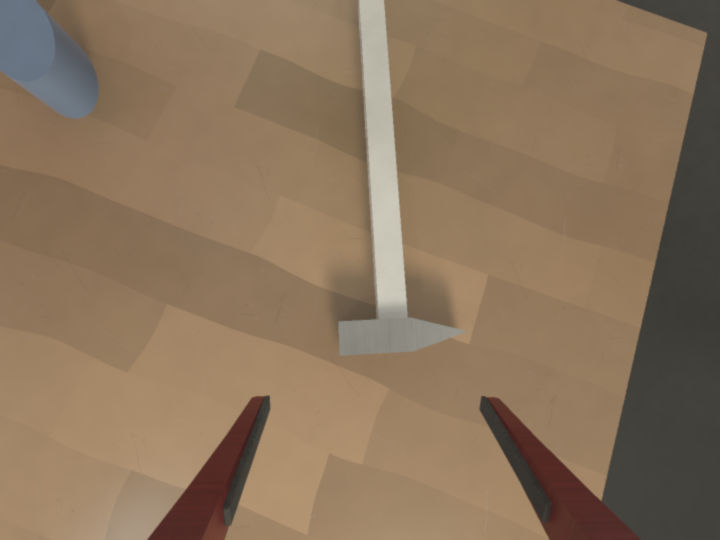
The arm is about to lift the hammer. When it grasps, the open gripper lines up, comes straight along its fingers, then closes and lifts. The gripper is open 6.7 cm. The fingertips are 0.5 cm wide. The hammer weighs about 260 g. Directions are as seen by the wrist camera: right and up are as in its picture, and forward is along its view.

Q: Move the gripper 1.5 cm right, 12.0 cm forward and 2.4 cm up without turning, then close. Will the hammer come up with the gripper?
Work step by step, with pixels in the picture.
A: Open fingertips: (341, 296) and (438, 298)
Their height above the table: 0.7 cm
Way in: clear.
The fingers overlap it by 1.1 cm from their tips.
Width at the pads: 1.9 cm
Once gripped, the pads press on it head-on.
Weight: about 260 g
Center of mass: (387, 299)
The pads can hold that.
Answer: Yes

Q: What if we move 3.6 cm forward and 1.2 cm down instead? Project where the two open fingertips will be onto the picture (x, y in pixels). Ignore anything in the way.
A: (293, 397) and (449, 398)

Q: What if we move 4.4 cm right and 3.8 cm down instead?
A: (409, 521) and (615, 519)
